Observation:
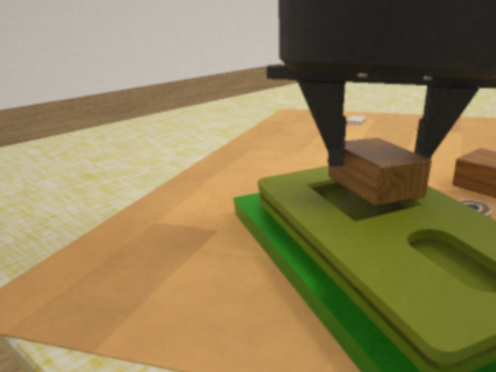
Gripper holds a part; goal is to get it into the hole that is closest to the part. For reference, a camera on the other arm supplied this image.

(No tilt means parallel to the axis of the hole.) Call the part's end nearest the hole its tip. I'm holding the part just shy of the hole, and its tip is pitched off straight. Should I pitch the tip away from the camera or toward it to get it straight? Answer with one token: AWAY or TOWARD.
AWAY
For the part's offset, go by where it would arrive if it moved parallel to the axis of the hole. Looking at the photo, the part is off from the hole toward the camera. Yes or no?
No
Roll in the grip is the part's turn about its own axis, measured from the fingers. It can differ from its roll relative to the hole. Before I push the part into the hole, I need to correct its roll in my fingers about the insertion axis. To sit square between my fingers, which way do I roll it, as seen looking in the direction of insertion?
Clockwise
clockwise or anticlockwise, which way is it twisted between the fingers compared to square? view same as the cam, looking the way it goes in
anticlockwise
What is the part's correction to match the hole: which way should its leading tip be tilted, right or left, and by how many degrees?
Right, 3 degrees
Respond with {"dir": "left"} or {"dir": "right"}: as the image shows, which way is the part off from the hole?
{"dir": "right"}
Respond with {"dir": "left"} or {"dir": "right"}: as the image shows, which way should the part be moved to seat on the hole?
{"dir": "left"}
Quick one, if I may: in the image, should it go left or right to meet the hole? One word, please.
left
